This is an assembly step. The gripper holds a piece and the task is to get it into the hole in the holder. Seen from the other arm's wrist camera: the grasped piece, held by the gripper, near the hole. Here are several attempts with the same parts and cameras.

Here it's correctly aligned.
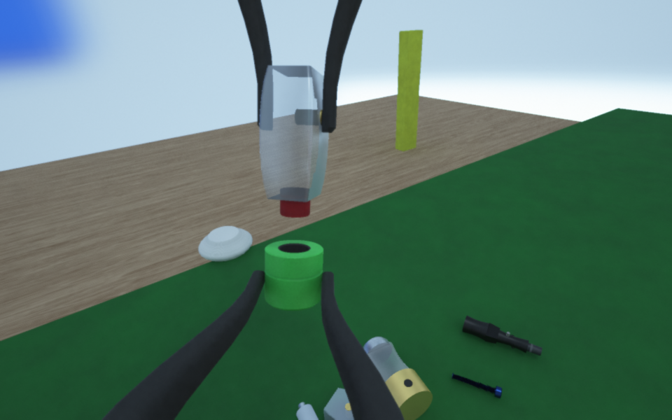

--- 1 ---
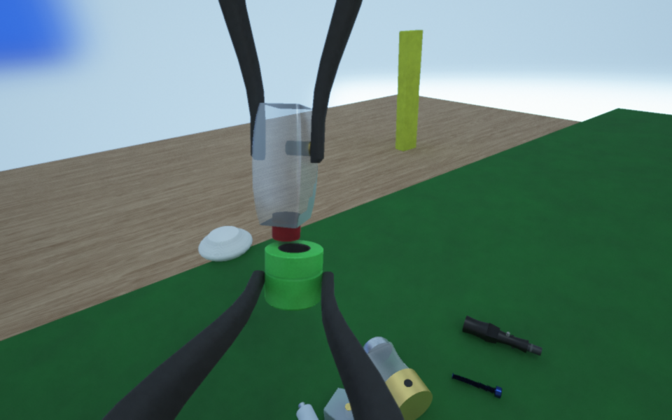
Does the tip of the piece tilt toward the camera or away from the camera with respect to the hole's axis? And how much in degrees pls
0.0°
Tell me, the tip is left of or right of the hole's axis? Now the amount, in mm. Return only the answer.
left, 4 mm

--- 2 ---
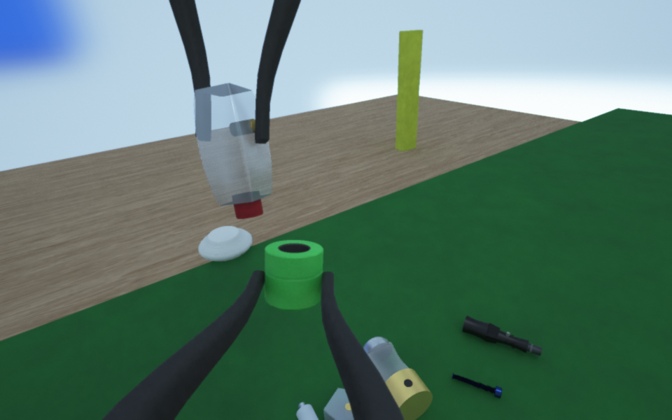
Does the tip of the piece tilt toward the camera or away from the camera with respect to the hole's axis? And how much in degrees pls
toward, 3.6°
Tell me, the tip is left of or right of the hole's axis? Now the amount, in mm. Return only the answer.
left, 20 mm

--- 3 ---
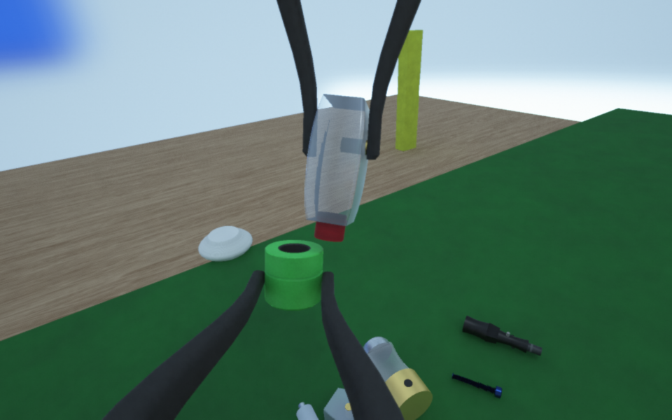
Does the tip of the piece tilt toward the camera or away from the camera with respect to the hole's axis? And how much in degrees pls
toward, 6.7°
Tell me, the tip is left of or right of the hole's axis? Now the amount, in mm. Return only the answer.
right, 15 mm

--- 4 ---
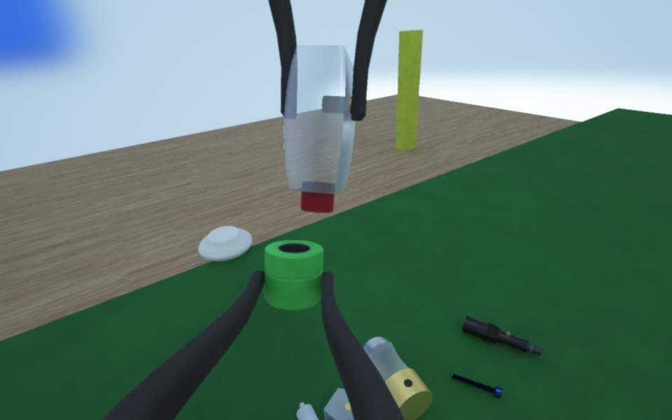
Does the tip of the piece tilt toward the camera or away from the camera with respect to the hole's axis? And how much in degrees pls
toward, 3.9°
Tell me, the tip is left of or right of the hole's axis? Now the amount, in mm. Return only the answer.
right, 9 mm

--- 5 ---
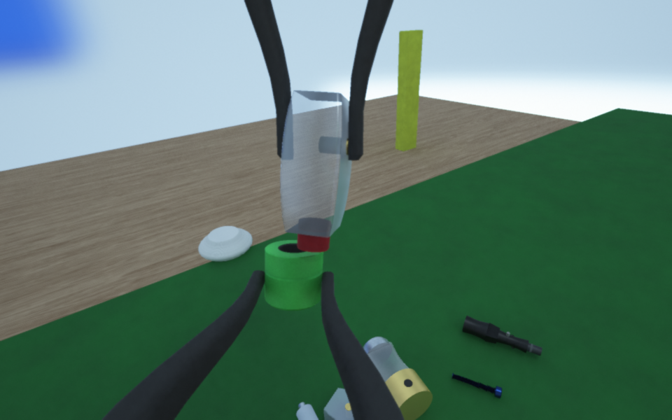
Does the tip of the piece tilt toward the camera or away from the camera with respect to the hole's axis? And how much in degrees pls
toward, 1.0°
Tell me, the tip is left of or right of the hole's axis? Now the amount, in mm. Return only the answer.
right, 8 mm
